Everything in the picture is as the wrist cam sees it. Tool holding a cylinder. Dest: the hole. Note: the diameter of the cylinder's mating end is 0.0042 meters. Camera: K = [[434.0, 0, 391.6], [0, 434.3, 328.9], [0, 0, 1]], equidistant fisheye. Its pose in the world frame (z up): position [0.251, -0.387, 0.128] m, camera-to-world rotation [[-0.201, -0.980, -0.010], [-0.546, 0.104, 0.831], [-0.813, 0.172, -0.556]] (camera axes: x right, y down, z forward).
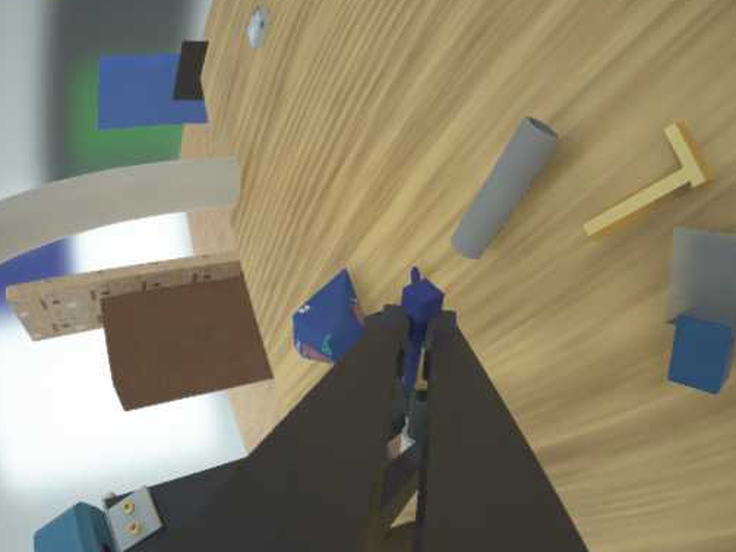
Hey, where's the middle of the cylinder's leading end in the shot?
[408, 386]
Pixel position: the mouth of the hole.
[423, 395]
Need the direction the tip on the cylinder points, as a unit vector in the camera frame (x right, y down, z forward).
[-0.07, 0.70, 0.71]
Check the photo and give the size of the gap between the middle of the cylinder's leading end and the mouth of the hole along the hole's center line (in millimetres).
2.3 mm
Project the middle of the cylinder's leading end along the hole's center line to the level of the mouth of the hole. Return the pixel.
[407, 391]
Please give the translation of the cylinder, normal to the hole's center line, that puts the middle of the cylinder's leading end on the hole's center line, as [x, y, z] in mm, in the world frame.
[-2.0, -3.4, -3.0]
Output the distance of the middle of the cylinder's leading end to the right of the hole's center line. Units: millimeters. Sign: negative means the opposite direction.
-4.9
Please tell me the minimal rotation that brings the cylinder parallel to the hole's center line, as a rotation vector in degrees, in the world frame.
[2, 5, 10]
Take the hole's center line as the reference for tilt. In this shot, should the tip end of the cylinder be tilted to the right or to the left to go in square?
It should be tilted to the right.
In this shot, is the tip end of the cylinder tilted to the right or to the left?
It's tilted to the left.
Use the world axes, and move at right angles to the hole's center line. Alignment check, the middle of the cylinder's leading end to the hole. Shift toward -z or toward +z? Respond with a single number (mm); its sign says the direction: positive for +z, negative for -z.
-3.0
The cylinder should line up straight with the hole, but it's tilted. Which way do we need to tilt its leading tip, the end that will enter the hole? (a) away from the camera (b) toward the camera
b
